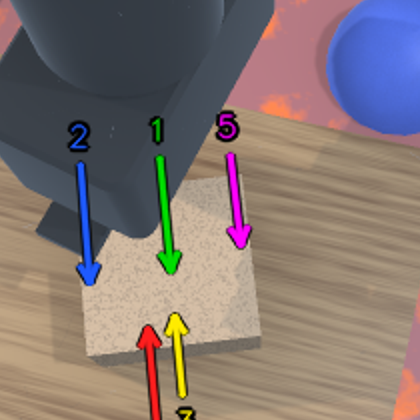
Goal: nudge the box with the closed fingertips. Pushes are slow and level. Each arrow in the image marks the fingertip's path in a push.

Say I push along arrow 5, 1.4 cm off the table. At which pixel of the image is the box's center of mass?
(170, 273)

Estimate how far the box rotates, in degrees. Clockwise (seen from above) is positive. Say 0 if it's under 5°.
33
